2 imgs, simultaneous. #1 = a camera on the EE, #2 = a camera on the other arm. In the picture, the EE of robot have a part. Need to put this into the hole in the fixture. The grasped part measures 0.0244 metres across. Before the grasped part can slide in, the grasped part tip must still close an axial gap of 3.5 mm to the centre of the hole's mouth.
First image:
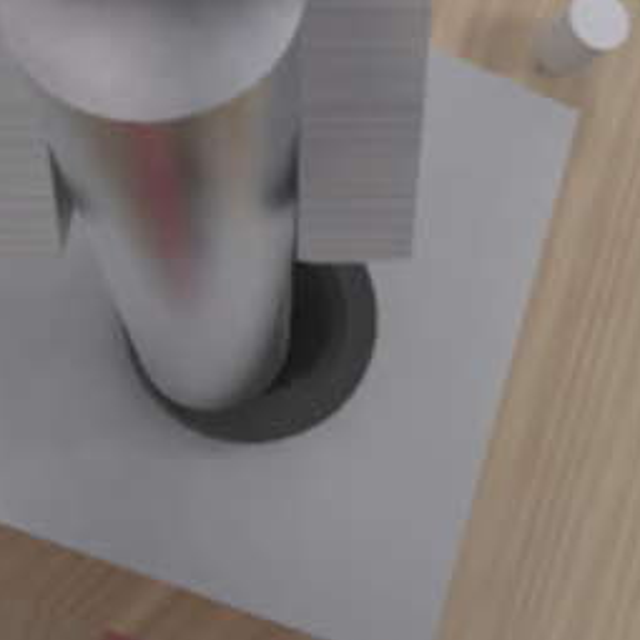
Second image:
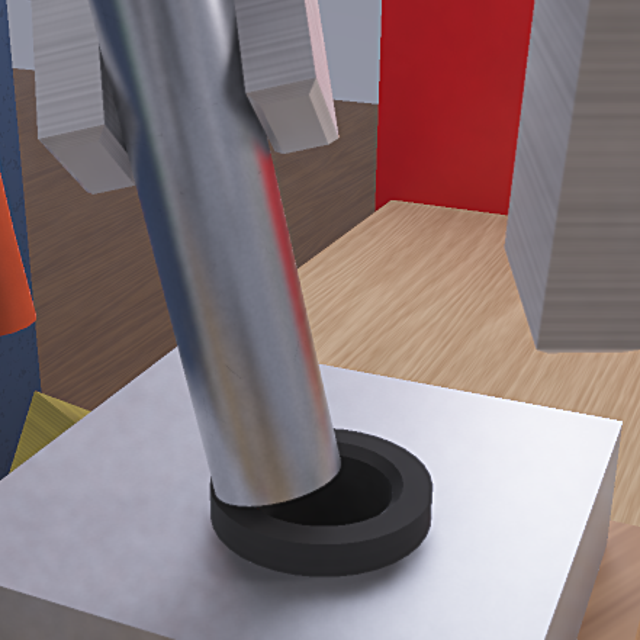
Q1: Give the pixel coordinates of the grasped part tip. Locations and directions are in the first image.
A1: (212, 335)

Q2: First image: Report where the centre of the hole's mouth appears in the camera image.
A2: (256, 311)

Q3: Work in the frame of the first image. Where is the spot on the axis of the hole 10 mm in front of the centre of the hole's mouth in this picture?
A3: (269, 301)

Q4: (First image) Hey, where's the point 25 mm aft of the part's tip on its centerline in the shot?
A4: (204, 290)

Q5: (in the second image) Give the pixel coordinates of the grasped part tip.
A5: (277, 475)

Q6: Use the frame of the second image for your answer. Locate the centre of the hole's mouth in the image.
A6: (321, 480)

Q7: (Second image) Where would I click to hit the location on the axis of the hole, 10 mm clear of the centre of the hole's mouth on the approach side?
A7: (321, 435)

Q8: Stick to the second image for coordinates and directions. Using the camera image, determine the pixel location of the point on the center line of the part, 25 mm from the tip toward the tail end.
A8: (247, 352)

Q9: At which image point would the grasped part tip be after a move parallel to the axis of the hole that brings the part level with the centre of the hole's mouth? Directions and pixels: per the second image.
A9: (277, 492)

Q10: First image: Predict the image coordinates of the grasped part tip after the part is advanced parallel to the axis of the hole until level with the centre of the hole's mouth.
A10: (208, 339)

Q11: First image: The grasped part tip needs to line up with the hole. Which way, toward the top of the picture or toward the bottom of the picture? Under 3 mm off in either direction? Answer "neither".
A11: Up

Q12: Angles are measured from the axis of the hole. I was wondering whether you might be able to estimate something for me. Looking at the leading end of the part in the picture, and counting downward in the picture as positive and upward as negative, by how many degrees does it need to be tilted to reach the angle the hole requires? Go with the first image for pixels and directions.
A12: -6.4°

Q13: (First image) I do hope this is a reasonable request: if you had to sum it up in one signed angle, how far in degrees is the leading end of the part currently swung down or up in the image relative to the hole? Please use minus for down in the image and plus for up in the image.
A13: -6.4°

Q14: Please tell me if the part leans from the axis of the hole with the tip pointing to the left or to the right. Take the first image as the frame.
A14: Right
